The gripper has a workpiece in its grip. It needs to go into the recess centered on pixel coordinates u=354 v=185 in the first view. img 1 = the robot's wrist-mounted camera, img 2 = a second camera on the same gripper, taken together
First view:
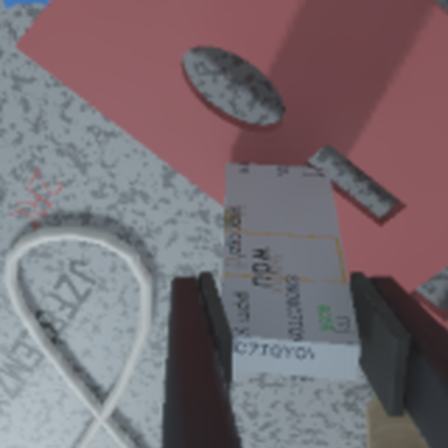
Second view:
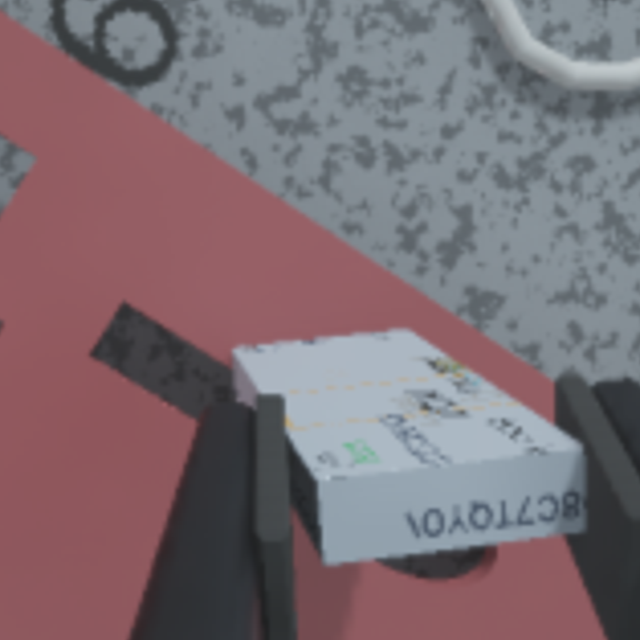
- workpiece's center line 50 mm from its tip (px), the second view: [434, 483]
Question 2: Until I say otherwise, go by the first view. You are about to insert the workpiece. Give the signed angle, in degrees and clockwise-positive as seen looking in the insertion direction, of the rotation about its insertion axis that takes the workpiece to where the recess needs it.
+38°
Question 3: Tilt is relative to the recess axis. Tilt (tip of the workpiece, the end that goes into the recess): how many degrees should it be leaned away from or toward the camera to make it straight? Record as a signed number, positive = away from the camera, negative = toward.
-4°
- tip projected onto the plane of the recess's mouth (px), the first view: [276, 176]
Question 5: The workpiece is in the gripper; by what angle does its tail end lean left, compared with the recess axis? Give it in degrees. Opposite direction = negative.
-4
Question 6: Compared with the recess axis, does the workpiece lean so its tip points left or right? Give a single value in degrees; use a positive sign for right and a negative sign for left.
-4
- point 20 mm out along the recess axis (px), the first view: [357, 244]
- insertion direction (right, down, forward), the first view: [0.22, -0.46, 0.86]
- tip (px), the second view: [322, 366]
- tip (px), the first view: [275, 179]
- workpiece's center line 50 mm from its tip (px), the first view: [286, 332]
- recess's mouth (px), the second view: [185, 377]
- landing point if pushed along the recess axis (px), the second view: [319, 365]
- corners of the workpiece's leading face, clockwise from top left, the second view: [231, 348], [406, 329], [410, 384], [236, 404]
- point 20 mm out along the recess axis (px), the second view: [214, 401]
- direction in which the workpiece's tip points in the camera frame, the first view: [0.15, -0.39, 0.91]
